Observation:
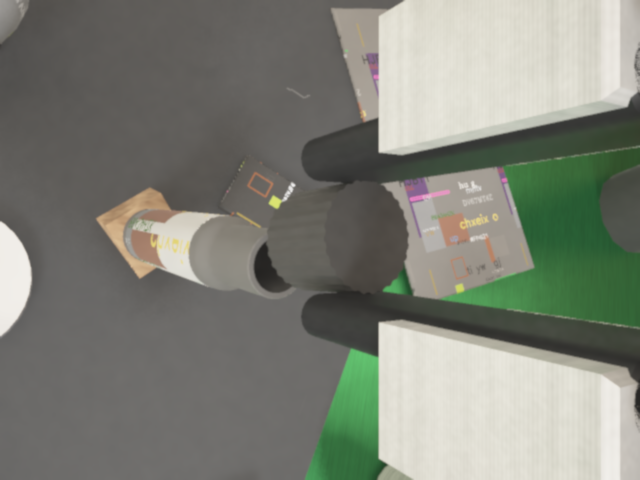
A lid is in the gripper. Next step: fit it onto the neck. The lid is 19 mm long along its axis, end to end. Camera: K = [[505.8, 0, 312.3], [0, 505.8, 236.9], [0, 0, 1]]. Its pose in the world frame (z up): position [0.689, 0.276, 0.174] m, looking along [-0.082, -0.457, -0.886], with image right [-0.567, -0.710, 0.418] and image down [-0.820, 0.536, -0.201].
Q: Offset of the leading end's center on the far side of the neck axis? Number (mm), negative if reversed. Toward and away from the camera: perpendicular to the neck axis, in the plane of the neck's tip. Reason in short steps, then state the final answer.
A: Leading end at [308, 240], neck at [278, 264]
Gap along the axis ≈ 4.2 mm
Pushed straight on, it lands at [297, 239]
Its miss has a component of 14.1 px farther from the camera
Scale that way ≈ 3.9 px/mm
Offset = 14.1 / 3.9 = 3.6 mm
Answer: 3.6
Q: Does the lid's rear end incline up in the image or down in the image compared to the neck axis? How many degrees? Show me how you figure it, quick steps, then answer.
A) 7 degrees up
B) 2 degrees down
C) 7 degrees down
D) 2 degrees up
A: Leading end at [308, 240]
10 mm back along its center line: [339, 238]
If it were straight, that would be at [338, 245]
The difference has a component of 6.4 px up in the image
At about 5.15 px/mm, that's 6.4 / 5.15 = 1.2 mm
Its rear end leans asin(1.2 / 10) = 7° that way, so its leading end points down in the image
Answer: A
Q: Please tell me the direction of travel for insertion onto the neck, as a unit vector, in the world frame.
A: [0.32, 0.00, -0.95]
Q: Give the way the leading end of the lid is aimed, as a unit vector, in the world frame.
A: [0.23, 0.08, -0.97]
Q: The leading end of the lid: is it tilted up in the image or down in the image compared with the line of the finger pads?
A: down
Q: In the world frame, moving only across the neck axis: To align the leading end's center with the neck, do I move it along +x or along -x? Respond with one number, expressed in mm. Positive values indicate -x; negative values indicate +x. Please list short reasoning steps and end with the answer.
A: Move down in the image ≈ 6.1 mm, along [-0.70, 0.67, -0.24]
Move farther from the camera ≈ -3.6 mm, along [-0.64, -0.74, -0.22]
x: 6.1 × -0.7 + -3.6 × -0.64 = -2.0 mm
Answer: 2.0
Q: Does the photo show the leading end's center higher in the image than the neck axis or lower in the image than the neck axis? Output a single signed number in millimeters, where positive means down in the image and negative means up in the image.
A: -6.1
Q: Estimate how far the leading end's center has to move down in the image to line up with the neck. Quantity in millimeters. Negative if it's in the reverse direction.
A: 6.1
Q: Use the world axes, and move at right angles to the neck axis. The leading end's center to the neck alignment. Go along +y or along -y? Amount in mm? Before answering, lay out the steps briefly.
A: Move down in the image ≈ 6.1 mm, along [-0.70, 0.67, -0.24]
Move farther from the camera ≈ -3.6 mm, along [-0.64, -0.74, -0.22]
y: 6.1 × 0.67 + -3.6 × -0.74 = 6.8 mm
Answer: +y, 6.8 mm
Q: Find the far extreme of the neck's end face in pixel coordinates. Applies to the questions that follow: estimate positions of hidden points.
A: [306, 269]
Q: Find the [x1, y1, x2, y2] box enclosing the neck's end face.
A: [248, 230, 307, 299]
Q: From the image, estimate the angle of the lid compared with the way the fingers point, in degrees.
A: 6 degrees
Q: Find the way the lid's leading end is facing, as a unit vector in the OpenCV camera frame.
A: [-0.59, 0.05, 0.80]
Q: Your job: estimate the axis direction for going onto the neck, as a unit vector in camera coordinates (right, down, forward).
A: [-0.58, -0.08, 0.81]
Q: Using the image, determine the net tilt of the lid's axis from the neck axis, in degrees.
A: 7 degrees
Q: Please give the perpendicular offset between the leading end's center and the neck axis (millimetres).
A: 7.1 mm
